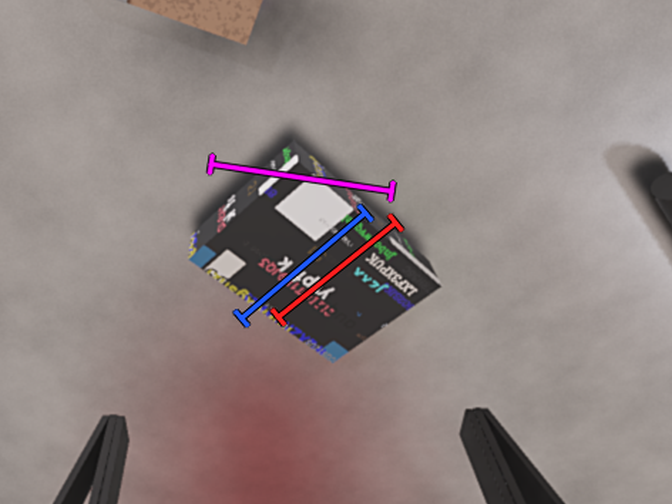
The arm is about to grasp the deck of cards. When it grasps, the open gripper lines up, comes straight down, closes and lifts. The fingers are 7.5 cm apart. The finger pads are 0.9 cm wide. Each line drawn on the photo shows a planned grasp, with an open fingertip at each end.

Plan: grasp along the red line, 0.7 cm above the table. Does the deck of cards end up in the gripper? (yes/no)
yes
